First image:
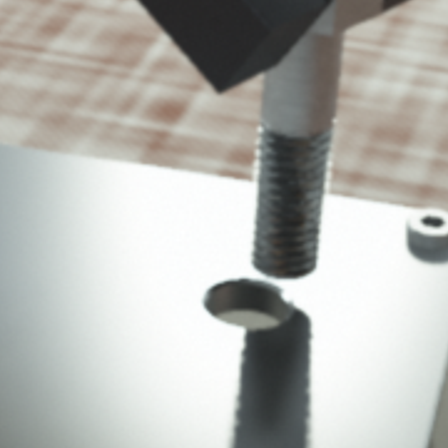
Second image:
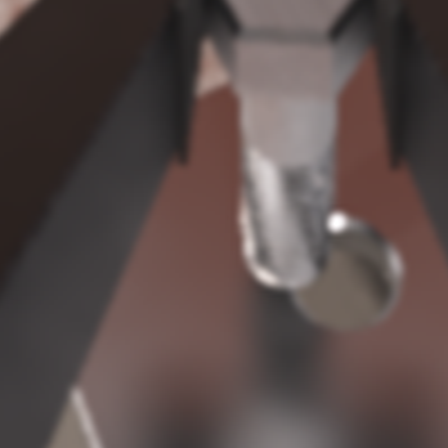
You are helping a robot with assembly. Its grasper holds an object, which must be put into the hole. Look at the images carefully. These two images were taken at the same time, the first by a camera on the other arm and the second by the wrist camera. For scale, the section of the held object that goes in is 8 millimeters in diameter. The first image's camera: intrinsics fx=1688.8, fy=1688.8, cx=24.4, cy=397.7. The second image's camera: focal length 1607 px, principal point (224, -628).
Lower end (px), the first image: (283, 263)
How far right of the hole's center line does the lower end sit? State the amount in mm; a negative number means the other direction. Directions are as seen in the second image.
-5.0
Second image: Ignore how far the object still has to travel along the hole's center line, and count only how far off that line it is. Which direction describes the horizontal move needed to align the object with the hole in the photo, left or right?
Right
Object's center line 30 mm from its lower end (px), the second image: (288, 32)
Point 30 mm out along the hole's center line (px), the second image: (350, 64)
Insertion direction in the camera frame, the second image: [0.02, 0.85, 0.52]
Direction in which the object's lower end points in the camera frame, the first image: [0.01, 0.80, 0.61]
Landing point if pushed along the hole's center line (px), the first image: (281, 286)
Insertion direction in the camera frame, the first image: [0.01, 0.80, 0.61]
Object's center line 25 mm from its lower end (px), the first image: (303, 55)
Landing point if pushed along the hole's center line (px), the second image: (288, 265)
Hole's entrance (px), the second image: (344, 273)
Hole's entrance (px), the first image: (247, 302)
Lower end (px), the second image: (288, 246)
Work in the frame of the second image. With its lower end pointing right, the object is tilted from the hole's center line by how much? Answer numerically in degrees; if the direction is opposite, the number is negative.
0
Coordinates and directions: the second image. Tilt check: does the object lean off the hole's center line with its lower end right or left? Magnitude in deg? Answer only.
0°
